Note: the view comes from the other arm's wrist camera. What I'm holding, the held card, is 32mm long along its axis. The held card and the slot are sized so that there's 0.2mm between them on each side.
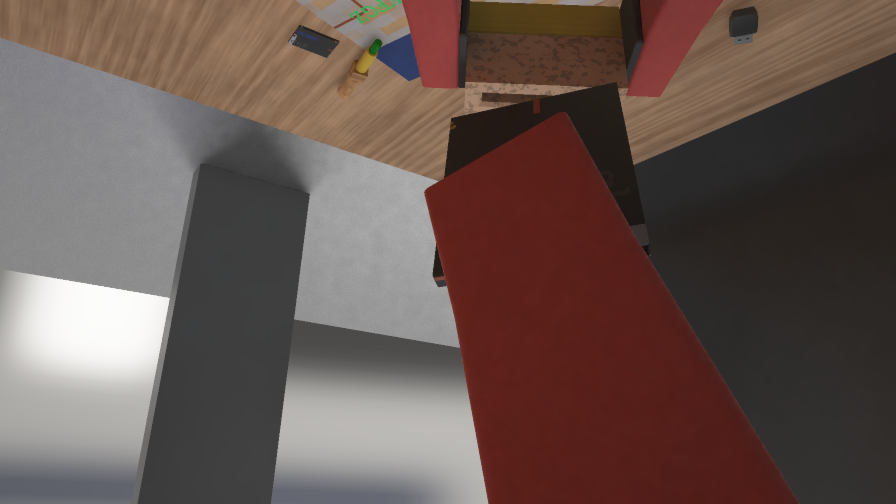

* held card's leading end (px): [532, 105]
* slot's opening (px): [543, 102]
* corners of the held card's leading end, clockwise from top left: [451, 117], [616, 81], [618, 93], [455, 128]
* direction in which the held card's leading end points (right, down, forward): [0.07, -0.71, 0.70]
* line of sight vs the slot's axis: 46 degrees
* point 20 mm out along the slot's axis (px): [545, 183]
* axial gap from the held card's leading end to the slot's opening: 25.2 mm
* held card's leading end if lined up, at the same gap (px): [546, 207]

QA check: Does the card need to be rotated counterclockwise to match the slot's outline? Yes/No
No

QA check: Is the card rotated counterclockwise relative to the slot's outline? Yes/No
Yes

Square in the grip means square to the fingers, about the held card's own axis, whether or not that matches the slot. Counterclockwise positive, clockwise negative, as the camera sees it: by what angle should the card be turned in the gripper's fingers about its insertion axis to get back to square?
11°

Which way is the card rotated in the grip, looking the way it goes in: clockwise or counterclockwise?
clockwise

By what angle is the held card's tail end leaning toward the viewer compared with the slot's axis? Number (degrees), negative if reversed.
14

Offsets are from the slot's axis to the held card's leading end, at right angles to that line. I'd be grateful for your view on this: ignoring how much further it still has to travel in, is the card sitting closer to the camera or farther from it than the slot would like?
closer
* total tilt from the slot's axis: 14 degrees
